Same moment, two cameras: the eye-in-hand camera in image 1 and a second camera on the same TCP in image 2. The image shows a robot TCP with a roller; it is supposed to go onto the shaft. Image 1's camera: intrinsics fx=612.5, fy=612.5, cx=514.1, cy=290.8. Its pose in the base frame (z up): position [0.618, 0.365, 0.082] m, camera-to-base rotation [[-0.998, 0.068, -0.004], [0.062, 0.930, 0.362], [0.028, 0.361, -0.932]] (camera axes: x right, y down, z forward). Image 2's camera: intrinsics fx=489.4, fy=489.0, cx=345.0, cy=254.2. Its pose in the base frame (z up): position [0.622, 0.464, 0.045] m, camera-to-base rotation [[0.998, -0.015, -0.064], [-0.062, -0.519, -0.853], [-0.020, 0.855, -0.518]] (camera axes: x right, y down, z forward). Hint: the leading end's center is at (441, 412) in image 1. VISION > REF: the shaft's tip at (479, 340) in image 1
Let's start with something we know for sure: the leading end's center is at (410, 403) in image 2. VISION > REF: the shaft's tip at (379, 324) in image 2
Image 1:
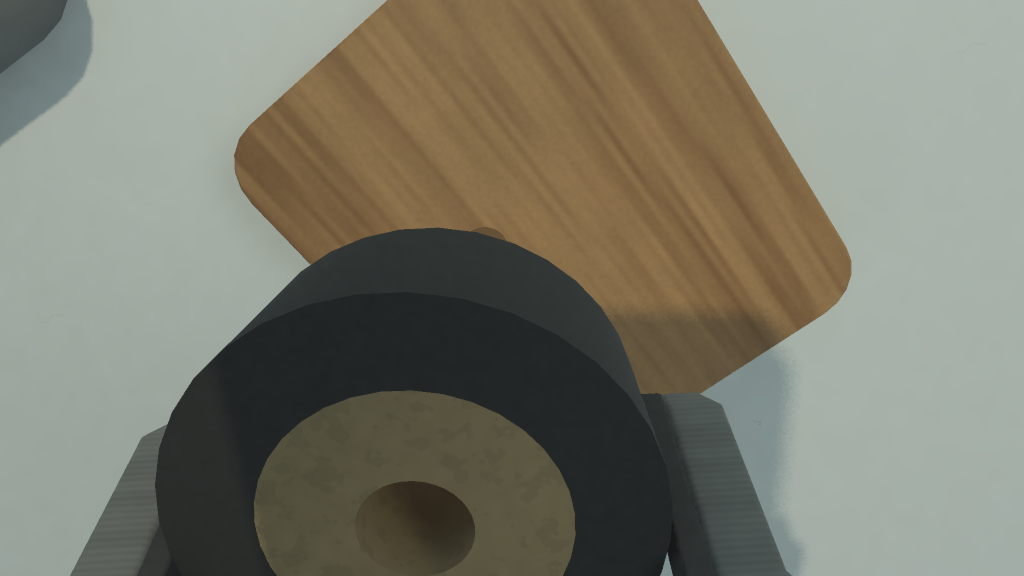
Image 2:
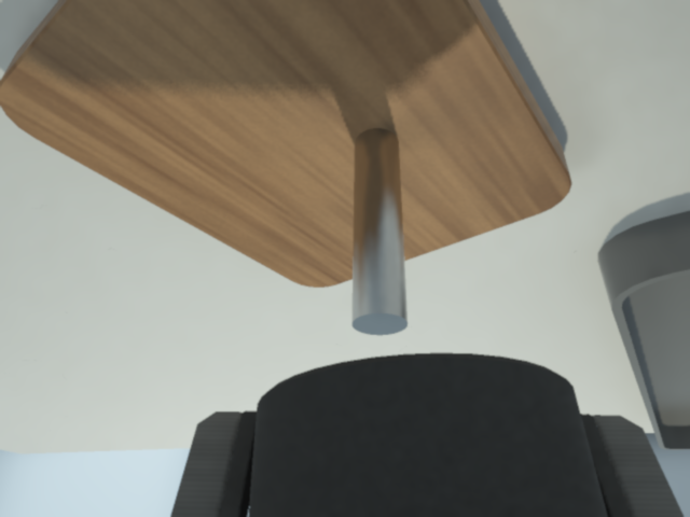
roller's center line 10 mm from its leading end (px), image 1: (427, 474)
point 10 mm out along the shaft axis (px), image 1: (477, 381)
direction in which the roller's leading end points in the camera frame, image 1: [0.01, -0.36, 0.93]
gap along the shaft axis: 12.0 mm
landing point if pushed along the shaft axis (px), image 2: (406, 318)
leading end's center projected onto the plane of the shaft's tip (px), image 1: (449, 358)
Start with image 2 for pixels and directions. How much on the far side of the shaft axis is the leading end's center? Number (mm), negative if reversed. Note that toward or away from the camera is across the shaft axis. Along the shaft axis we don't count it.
-2.0
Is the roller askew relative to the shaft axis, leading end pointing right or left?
left
